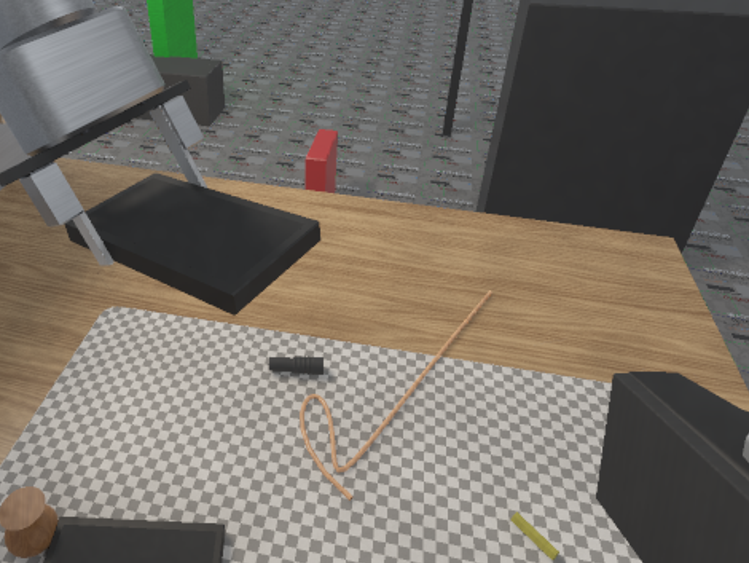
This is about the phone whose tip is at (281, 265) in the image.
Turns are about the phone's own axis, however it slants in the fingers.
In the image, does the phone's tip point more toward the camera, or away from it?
toward

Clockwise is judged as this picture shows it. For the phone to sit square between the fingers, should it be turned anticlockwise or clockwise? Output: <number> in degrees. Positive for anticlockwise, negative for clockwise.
4.1
